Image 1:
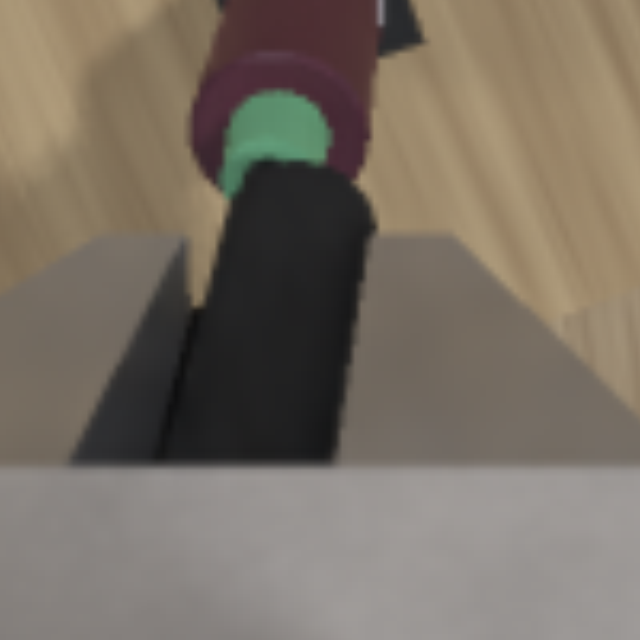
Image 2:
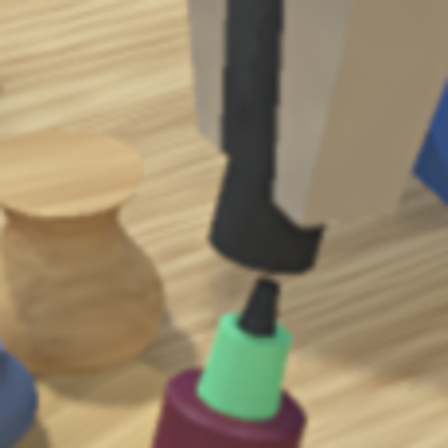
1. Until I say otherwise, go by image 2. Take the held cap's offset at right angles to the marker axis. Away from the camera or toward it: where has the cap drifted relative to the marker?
Away from it
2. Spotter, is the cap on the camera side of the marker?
No
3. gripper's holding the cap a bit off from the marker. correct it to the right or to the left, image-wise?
to the right
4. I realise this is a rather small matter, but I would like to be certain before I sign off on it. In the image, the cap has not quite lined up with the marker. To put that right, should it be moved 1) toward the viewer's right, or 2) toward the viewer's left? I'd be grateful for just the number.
1
